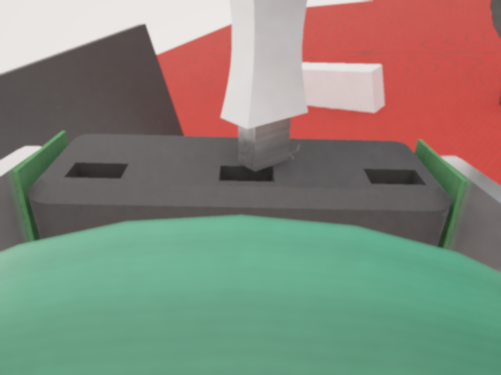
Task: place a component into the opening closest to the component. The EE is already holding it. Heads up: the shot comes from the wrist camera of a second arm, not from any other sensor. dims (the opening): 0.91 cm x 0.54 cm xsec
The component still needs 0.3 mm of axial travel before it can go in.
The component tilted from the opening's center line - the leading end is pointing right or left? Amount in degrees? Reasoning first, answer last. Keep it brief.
Leading end at [263, 161]
20 mm back along its center line: [267, 43]
If it were straight, that would be at [269, 44]
The difference has a component of 1.6 px left
At about 6.53 px/mm, that's 1.6 / 6.53 = 0.2 mm
Its tail end leans asin(0.2 / 20) = 1° that way, so its leading end points right
So: 1° right
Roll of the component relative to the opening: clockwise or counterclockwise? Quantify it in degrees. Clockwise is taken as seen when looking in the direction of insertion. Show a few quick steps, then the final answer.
Across its leading end, its midline runs from [247, 167] to [279, 156]
Matched to the opening, that would run from [242, 161] to [285, 162]
So it's rolled about 40° counterclockwise
So: 40° counterclockwise
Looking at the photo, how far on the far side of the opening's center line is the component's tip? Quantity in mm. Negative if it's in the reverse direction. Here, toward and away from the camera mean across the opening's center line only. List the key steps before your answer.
Leading end at [263, 161], opening at [246, 173]
Gap along the axis ≈ 0.3 mm
Pushed straight in, it lands at [263, 163]
Its miss has a component of 10.9 px away from the camera
Scale that way ≈ 2.67 px/mm
Offset = 10.9 / 2.67 = 4.1 mm
So: 4.1
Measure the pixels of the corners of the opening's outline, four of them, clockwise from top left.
[220, 165], [272, 166], [274, 181], [218, 180]
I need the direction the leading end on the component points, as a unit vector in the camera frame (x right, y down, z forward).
[-0.02, 0.88, 0.47]
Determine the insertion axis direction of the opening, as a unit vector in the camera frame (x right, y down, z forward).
[-0.03, 0.86, 0.50]
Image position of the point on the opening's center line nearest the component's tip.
[246, 172]
